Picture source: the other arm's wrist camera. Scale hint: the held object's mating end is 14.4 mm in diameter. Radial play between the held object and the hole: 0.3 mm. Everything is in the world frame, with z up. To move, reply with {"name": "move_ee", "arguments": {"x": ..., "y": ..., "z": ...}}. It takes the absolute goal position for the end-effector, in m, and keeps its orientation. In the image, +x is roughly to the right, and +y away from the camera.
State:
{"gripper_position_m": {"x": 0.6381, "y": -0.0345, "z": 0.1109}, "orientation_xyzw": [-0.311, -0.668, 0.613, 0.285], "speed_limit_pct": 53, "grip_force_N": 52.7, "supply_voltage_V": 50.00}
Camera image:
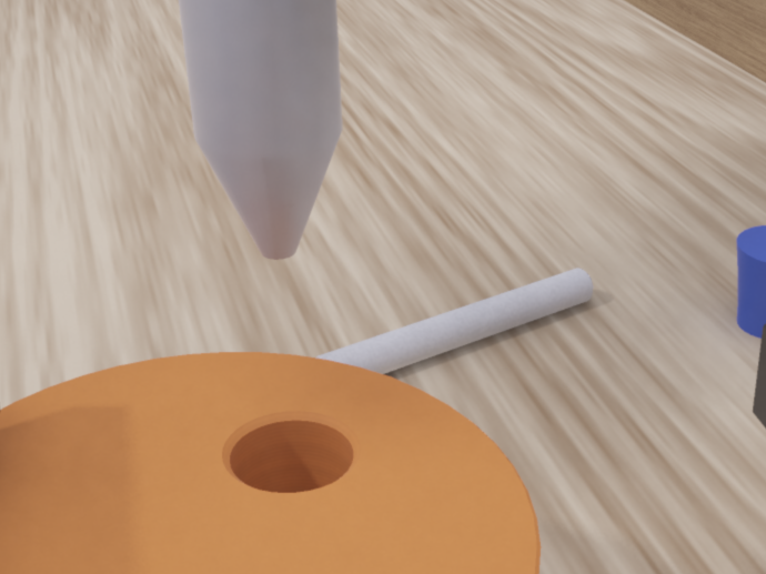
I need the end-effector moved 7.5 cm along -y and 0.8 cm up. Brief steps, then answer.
Now at {"x": 0.6381, "y": -0.0345, "z": 0.1109}
Move by {"x": 0.0000, "y": -0.0750, "z": 0.0080}
x: 0.6381 + 0.0000 = 0.6381
y: -0.0345 - 0.0750 = -0.1095
z: 0.1109 + 0.0080 = 0.1189
Answer: {"name": "move_ee", "arguments": {"x": 0.6381, "y": -0.1095, "z": 0.1189}}
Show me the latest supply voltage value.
50.00 V
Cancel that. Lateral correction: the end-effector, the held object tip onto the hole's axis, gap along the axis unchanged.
{"name": "move_ee", "arguments": {"x": 0.6374, "y": -0.0291, "z": 0.1109}}
